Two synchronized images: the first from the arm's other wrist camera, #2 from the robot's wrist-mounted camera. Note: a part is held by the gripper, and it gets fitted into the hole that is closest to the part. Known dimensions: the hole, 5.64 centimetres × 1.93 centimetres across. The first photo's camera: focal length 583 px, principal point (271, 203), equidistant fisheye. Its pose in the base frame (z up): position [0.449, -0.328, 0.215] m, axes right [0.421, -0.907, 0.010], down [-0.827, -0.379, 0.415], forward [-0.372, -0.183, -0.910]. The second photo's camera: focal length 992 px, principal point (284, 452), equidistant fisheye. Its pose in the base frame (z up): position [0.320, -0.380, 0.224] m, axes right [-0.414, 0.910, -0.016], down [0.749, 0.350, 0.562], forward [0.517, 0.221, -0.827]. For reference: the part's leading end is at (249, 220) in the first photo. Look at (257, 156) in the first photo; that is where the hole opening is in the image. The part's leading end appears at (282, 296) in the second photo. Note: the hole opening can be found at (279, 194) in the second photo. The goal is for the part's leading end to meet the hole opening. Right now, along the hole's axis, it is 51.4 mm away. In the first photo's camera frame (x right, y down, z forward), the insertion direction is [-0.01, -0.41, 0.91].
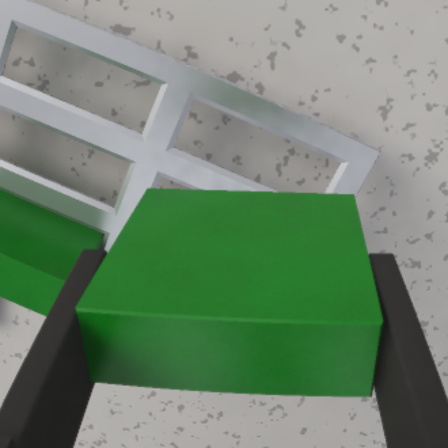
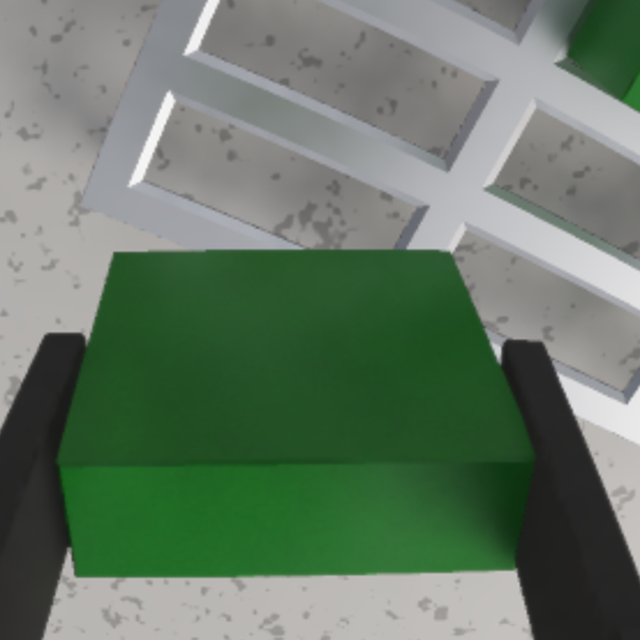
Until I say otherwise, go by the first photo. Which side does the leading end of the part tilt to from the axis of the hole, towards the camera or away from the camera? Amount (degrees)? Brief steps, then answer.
If it were straight, the part would be seen about 26° from end-on
It's seen about 25° from end-on
Its tail end leans 26 - 25 = 1° towards the camera, so its leading end points away from the camera
=> 1° away

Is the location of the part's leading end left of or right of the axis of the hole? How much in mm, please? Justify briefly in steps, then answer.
Leading end at (249, 220), hole at (257, 156)
Gap along the axis ≈ 51.4 mm
Pushed straight in, it lands at (253, 155)
Its miss has a component of 4.2 px left
Scale that way ≈ 2.86 px/mm
Offset = 4.2 / 2.86 = 1.5 mm
=> 1.5 mm left

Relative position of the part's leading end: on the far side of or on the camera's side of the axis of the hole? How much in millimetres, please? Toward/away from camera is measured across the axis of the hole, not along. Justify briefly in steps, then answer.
The first photo: leading end at (249, 220), hole at (257, 156)
The second photo: leading end at (282, 296), hole at (279, 194)
Let g be the gap along the axis, d the offset away from the first photo's camera, and s the offset to the right in the first photo
s ≈ -1.5 mm
In the first photo it looks 17.4 mm out along the axis: 0.34 g + 0.94 d + 0.01 s = 17.4
In the second photo it looks 17.0 mm out along the axis: 0.33 g - 0.94 d + 0.01 s = 17.0
Solving: g = 51.4 mm, d = -0.1 mm
=> 0.1 mm to the camera's side

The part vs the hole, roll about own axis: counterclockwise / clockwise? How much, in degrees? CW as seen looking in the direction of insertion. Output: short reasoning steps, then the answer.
Across its leading end, its midline runs from (151, 217) to (349, 224)
Matched to the hole, that would run from (157, 180) to (338, 259)
So it's rolled about 24° counterclockwise
=> 24° counterclockwise

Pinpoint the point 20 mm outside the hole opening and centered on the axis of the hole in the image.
(256, 177)

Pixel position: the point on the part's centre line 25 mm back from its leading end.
(241, 266)

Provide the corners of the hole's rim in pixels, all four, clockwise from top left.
(193, 99), (341, 164), (317, 209), (172, 148)

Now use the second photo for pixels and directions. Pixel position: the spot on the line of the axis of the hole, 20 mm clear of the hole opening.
(277, 227)

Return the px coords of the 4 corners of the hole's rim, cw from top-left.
(174, 102), (418, 209), (377, 282), (140, 182)

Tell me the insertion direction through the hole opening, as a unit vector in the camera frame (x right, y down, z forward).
[0.02, -0.56, 0.83]

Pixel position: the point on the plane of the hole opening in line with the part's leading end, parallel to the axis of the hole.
(286, 194)

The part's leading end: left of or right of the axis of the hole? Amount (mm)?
1.5 mm right

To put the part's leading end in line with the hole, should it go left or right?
left
